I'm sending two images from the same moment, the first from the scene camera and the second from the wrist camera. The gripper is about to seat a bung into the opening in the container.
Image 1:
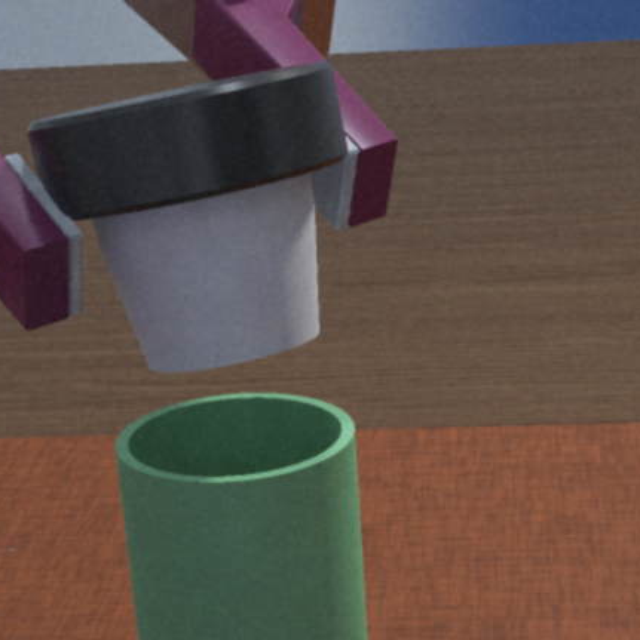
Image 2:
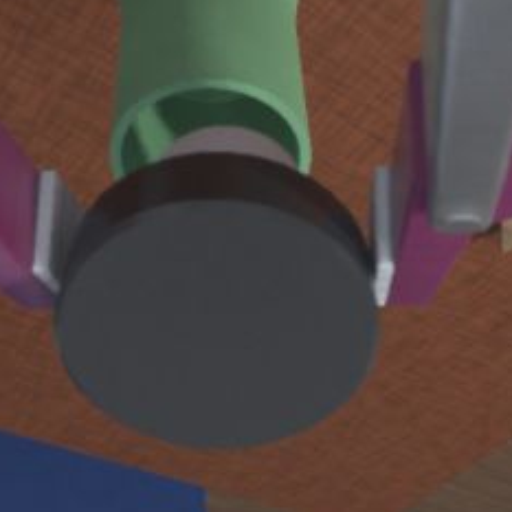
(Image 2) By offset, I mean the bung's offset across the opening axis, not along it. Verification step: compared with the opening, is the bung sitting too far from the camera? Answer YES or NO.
NO
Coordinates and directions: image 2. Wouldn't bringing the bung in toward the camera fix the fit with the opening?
No
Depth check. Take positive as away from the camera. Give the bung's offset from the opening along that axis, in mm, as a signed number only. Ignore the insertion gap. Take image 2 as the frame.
-3.2
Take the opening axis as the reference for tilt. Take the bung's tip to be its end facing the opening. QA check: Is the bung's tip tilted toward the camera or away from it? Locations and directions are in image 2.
The tip is tilted 12° away from the camera.
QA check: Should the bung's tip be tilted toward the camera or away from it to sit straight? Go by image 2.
The tip should be tilted 12° toward the camera.
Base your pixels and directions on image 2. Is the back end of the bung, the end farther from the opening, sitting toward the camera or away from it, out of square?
Toward the camera
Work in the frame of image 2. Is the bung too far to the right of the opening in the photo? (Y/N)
Y
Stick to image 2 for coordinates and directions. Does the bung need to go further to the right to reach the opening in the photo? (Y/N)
N
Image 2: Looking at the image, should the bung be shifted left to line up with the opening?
Yes
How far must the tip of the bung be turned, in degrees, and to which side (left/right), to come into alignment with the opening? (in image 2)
3 degrees, left
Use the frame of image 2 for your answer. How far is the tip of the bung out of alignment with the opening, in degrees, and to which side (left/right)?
3 degrees, right
